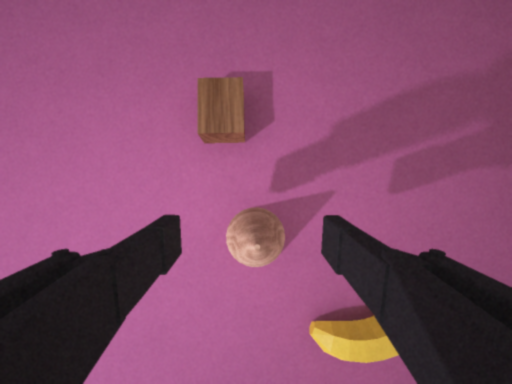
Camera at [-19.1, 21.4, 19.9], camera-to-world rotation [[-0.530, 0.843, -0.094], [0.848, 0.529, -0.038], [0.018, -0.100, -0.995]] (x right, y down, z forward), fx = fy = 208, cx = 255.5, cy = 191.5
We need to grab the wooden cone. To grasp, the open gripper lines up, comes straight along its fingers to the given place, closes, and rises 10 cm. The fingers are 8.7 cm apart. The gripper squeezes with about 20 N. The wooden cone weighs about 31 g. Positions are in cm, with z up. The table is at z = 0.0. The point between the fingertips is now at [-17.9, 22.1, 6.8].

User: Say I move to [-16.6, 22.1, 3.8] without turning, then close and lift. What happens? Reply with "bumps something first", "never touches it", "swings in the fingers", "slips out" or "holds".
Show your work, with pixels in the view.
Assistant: Open fingertips: [185, 246] and [300, 246]
Their height above the table: 3.8 cm
Way in: clear.
The fingers overlap it by 2.1 cm from their tips.
Width at the pads: 2.1 cm
Once gripped, the pads press on it about 25° from head-on.
Weight: about 31 g
Center of mass: [256, 238]
The pads can hold that.
Answer: holds

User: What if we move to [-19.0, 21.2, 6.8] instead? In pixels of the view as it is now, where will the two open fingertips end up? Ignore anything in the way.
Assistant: [178, 211] and [318, 212]

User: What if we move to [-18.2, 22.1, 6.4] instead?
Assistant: [185, 230] and [321, 230]
